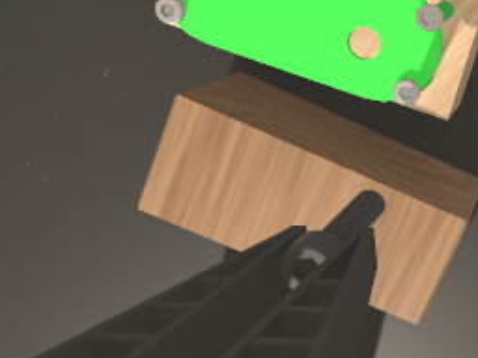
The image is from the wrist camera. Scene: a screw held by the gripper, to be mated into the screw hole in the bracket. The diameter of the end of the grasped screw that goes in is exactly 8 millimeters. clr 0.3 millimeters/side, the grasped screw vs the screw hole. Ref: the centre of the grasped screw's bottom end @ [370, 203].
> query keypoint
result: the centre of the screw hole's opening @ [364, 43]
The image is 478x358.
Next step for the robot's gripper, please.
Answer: Swing the screw's back end 4 deg right and 2 deg up in the image, pivoting on its tip. Shift the screw 1.9 mm left and 39.4 mm up in the image. Then push it straight in.
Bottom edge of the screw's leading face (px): [372, 217]
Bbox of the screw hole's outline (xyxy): [347, 26, 380, 59]
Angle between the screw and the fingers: 0 deg
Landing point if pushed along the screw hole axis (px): [383, 188]
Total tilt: 5 deg
